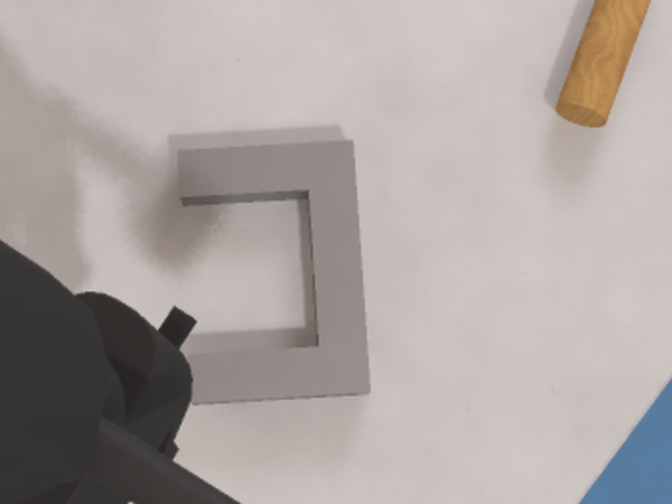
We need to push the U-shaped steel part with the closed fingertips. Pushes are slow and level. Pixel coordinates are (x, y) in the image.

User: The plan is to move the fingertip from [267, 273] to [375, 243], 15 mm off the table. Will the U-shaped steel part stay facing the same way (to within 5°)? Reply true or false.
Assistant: true
